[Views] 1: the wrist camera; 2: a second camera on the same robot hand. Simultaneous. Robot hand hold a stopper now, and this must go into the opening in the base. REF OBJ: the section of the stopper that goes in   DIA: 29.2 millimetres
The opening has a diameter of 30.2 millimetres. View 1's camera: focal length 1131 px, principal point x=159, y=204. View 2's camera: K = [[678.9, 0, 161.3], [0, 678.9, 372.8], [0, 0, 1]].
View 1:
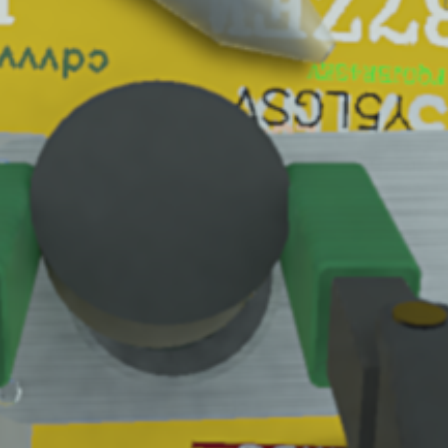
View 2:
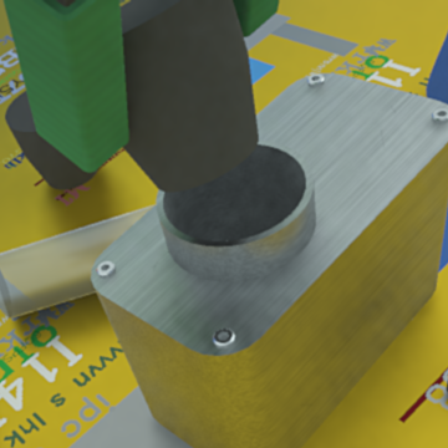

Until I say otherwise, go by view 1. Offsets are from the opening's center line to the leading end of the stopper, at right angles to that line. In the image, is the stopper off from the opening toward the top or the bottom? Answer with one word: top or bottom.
top

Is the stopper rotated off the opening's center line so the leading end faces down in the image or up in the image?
down

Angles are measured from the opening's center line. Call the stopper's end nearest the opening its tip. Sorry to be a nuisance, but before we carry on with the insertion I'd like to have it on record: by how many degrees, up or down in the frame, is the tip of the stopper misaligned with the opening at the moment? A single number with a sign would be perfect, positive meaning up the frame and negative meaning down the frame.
-20°

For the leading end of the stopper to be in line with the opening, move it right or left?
right
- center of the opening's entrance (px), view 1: x=173, y=277
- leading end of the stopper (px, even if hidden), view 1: x=147, y=270
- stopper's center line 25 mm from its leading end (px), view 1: x=159, y=210
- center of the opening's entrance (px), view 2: x=232, y=189
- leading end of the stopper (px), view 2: x=206, y=160
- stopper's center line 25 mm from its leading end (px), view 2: x=150, y=34
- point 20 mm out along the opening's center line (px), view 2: x=217, y=105
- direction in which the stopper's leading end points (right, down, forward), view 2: [0.43, 0.72, 0.55]
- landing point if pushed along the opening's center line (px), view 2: x=214, y=199
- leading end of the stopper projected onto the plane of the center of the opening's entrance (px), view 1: x=145, y=267
